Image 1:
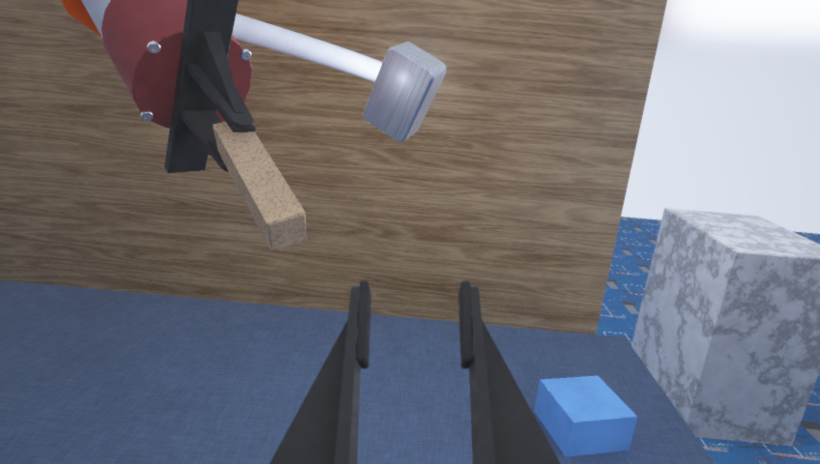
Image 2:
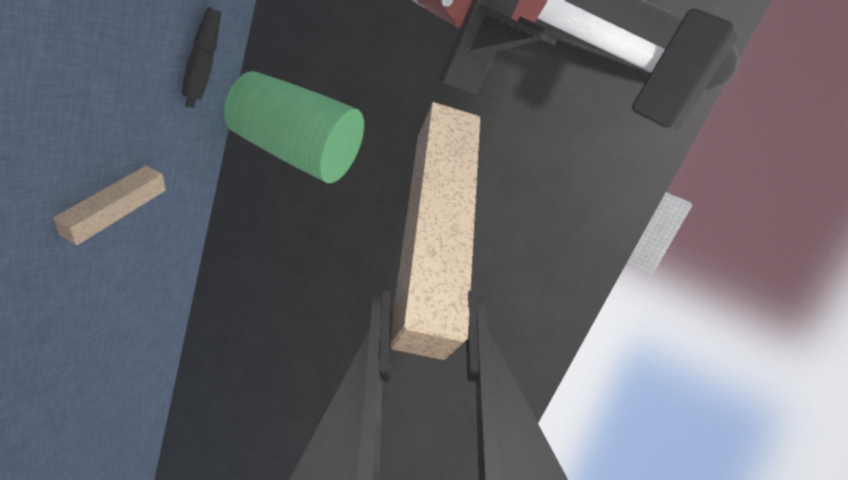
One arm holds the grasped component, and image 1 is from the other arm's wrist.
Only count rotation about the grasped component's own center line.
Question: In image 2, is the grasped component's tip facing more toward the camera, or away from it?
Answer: away
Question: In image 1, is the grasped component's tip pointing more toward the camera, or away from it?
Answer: toward
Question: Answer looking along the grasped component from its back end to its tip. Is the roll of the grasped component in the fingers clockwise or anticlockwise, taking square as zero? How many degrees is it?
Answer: 18° clockwise
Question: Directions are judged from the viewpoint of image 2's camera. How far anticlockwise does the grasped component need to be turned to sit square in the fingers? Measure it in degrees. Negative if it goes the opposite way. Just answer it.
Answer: 18
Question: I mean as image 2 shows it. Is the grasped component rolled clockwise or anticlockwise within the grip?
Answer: clockwise
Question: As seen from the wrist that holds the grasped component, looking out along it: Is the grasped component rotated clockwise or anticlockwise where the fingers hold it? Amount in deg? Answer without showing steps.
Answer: 18° clockwise
